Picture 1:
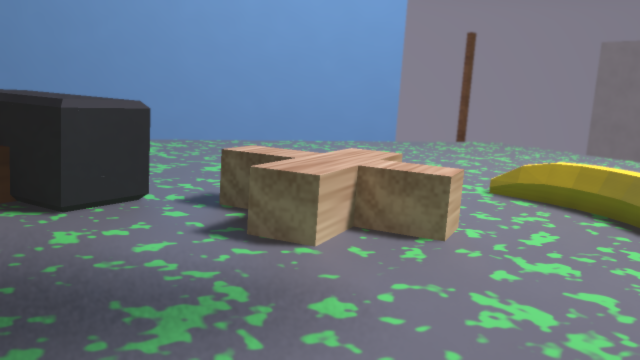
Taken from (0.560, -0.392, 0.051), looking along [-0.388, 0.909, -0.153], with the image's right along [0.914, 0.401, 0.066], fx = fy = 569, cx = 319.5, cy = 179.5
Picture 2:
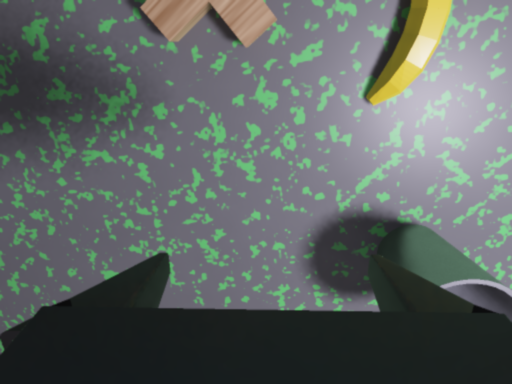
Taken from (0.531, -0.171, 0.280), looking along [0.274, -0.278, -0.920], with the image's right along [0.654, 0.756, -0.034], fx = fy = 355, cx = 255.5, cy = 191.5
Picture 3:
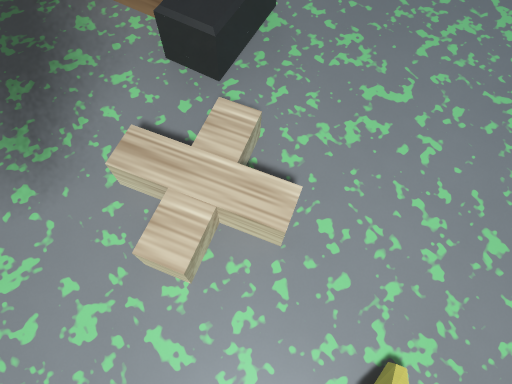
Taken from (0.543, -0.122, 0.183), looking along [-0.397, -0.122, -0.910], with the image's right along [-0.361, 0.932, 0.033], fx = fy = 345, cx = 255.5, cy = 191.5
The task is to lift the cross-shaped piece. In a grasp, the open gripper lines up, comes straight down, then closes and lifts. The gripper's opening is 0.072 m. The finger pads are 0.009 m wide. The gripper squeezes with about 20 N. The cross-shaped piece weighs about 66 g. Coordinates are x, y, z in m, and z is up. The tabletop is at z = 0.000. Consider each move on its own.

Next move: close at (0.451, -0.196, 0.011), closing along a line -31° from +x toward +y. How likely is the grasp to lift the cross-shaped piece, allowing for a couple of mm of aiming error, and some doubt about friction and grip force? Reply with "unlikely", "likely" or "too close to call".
unlikely

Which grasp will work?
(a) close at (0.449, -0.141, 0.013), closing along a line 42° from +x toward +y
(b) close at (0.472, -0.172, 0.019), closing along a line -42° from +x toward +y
(b)

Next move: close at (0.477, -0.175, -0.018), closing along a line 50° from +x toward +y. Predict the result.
A finger hits the table on the way in.
